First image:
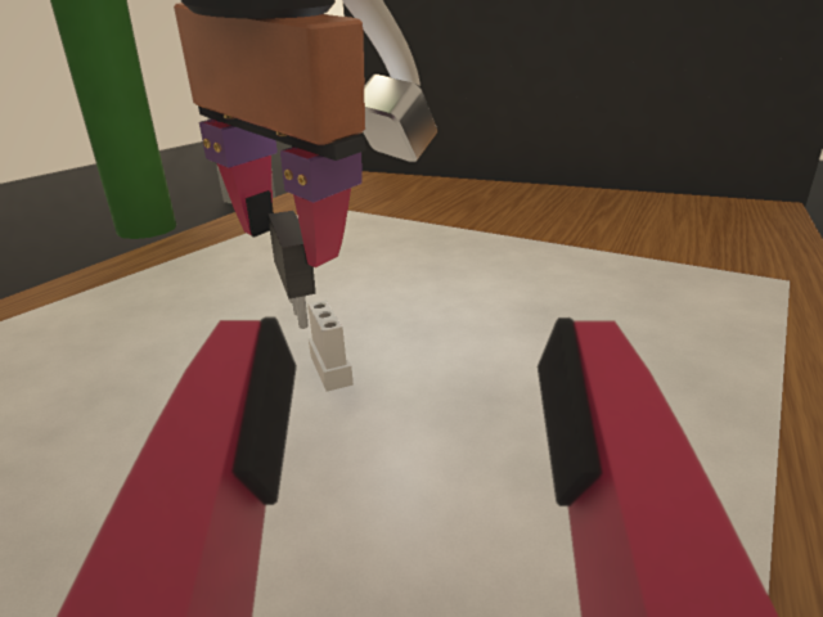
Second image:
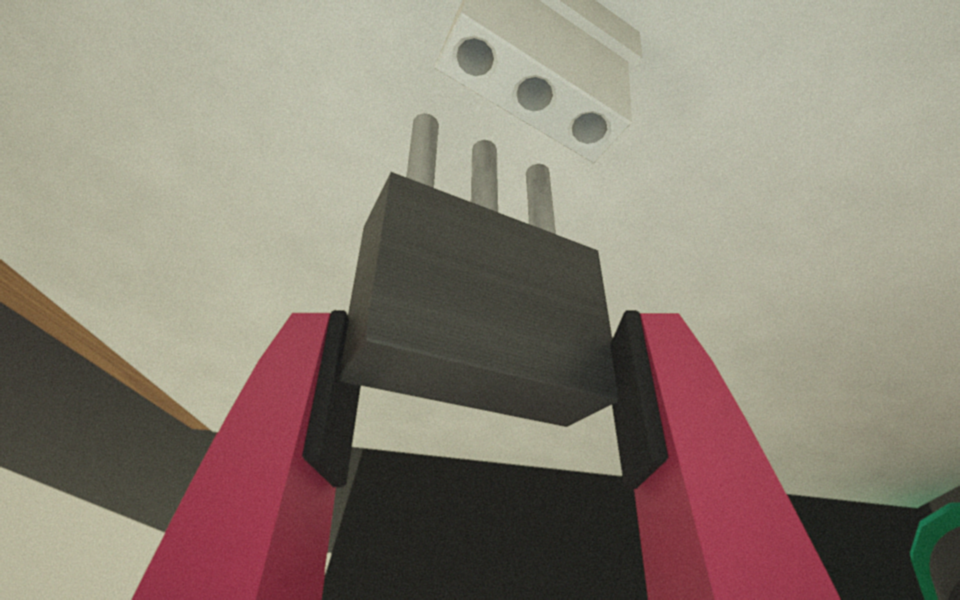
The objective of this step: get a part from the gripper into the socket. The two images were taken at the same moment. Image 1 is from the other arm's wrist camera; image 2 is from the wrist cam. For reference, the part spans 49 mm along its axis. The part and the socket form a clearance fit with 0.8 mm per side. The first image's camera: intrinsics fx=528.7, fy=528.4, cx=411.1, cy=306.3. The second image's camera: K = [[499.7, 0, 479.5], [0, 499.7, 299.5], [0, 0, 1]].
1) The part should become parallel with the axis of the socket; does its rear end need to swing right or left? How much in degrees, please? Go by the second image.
9 deg left

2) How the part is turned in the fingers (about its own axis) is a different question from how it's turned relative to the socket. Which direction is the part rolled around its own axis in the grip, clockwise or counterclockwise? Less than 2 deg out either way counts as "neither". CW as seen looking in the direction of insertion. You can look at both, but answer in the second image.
clockwise

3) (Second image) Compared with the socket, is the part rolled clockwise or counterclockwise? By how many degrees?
0 deg

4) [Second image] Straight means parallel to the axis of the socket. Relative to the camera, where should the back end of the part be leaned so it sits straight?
Toward the camera

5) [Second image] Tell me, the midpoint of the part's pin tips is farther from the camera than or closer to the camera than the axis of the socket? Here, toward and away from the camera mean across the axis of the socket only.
farther

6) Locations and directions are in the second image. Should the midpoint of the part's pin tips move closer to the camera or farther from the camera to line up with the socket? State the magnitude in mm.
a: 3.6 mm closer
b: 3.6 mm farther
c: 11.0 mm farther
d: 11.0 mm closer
d
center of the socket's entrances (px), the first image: [324, 314]
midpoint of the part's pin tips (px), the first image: [298, 313]
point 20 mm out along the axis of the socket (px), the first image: [319, 279]
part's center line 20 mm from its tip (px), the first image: [294, 280]
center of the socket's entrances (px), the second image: [534, 96]
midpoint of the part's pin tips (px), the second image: [484, 149]
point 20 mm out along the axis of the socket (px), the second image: [523, 167]
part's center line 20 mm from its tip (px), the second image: [484, 229]
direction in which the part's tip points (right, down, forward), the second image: [0.01, -0.83, 0.55]
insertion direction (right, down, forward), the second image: [0.15, -0.78, 0.61]
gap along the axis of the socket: 2.5 mm
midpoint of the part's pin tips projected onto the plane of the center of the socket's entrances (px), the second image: [486, 142]
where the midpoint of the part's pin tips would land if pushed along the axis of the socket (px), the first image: [299, 317]
